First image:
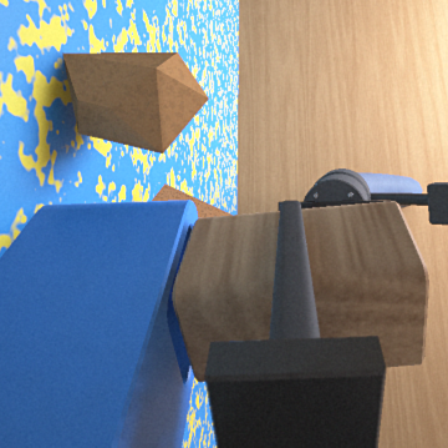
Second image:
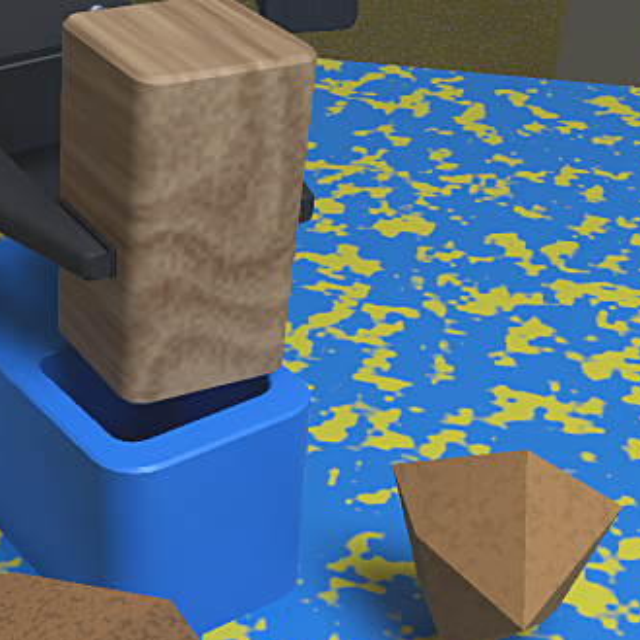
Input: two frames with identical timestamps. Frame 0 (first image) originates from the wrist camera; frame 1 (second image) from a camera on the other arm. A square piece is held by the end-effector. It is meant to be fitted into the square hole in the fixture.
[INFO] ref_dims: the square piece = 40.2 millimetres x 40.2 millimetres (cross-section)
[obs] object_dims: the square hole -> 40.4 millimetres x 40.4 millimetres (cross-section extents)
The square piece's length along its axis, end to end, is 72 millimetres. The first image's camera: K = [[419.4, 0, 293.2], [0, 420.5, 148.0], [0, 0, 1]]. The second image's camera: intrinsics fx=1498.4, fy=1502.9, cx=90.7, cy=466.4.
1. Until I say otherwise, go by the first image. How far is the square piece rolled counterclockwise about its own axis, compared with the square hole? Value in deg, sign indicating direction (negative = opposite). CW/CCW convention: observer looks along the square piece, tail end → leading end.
-5
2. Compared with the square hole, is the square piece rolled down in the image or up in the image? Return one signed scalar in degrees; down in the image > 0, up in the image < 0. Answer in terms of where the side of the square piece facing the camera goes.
-5
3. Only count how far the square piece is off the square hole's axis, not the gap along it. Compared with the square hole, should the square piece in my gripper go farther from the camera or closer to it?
It should go farther from the camera.
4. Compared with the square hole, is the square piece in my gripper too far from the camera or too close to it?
It's too close to the camera.
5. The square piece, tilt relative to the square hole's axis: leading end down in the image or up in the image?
down
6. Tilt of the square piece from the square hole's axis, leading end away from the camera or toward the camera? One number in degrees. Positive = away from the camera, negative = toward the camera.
3
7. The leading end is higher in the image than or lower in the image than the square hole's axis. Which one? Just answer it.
higher
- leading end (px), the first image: x=196, y=295
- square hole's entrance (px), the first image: x=189, y=301
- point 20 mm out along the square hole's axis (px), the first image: x=246, y=299
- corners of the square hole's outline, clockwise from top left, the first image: x=191, y=218, x=205, y=294, x=186, y=392, x=165, y=311
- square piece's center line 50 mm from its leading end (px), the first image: x=343, y=283
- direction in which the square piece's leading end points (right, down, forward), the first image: [-1.00, 0.09, 0.02]
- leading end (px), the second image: x=167, y=348
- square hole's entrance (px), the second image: x=153, y=372
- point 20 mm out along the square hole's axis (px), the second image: x=152, y=295
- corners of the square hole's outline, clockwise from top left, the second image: x=31, y=359, x=177, y=307, x=279, y=386, x=124, y=446
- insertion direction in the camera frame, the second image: [0.03, 0.80, 0.60]
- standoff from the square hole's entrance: 3.5 mm
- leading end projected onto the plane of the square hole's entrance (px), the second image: x=167, y=361
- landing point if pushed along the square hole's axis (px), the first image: x=185, y=295
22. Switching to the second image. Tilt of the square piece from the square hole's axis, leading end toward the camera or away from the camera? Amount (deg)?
toward, 2 degrees
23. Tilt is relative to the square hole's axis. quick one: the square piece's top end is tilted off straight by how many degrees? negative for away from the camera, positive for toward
-2°
